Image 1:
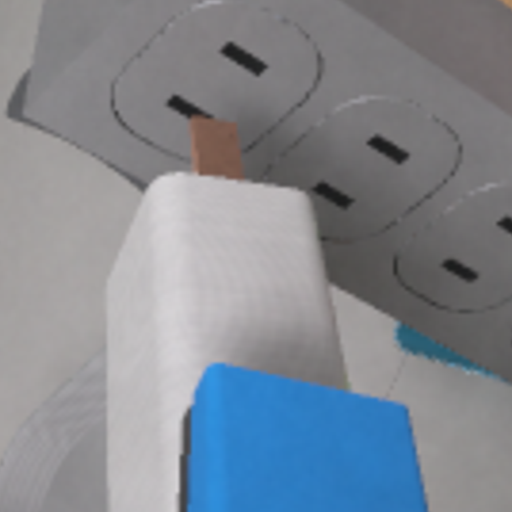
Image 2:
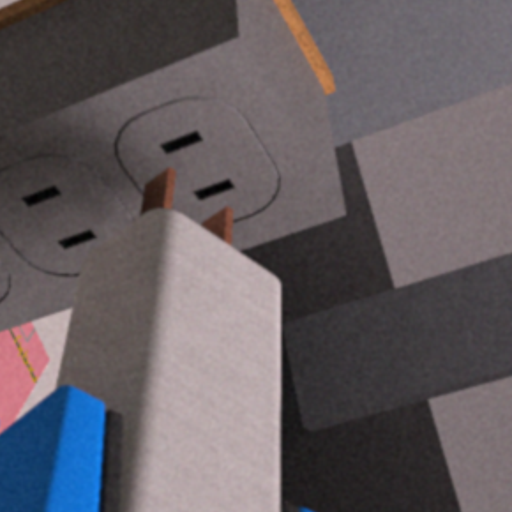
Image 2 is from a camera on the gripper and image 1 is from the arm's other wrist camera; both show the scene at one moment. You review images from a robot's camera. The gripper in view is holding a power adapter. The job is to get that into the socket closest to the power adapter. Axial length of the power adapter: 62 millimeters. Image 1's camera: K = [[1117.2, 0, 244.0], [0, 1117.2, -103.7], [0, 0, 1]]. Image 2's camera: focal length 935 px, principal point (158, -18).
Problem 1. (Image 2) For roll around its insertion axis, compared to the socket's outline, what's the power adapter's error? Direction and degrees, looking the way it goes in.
Counterclockwise 21°

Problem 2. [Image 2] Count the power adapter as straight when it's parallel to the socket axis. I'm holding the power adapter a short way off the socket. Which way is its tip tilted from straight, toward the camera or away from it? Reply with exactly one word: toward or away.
toward

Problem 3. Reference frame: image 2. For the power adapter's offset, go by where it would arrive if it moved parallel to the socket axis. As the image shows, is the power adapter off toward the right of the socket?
No

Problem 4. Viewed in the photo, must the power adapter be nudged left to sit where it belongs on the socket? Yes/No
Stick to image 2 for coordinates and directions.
No

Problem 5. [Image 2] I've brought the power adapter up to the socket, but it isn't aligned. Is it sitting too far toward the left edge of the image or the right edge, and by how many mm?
The left edge, 1.5 mm

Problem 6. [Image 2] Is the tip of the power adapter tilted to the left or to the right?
The tip is tilted to the right.

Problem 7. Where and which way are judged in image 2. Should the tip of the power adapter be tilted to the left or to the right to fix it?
The tip should be tilted to the left.

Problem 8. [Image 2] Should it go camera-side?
No.

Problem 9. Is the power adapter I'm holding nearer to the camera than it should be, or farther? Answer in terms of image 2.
It's nearer than it should be.

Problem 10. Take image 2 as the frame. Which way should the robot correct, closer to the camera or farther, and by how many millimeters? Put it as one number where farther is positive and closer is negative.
+3.6 mm
